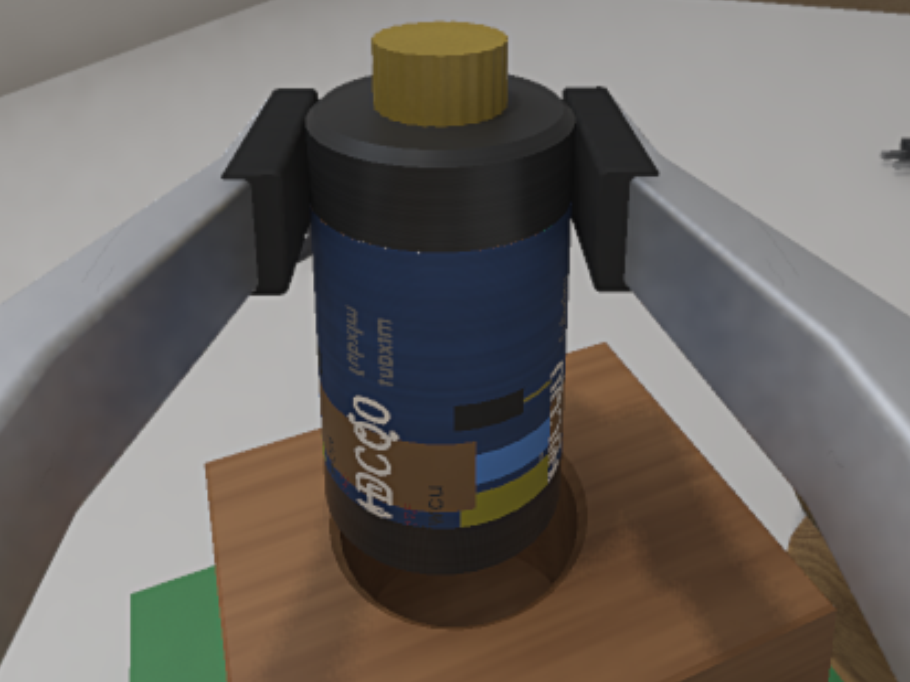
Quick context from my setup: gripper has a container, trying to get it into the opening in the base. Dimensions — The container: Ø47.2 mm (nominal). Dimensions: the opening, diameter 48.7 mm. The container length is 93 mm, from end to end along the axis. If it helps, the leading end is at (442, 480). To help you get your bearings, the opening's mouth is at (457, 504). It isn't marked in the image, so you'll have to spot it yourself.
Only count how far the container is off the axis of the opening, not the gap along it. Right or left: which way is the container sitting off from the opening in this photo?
left
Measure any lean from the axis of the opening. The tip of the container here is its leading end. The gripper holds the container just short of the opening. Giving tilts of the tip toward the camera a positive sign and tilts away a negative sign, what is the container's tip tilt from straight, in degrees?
+3°
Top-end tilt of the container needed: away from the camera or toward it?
The top end needs tilting 3° toward the camera.
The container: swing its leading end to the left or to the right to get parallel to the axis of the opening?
right
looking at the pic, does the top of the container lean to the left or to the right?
right
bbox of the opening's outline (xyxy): [339, 417, 576, 618]
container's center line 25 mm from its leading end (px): (442, 374)
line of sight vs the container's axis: 47°
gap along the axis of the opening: 7.0 mm
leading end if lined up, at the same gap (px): (455, 478)
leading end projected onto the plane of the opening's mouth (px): (444, 507)
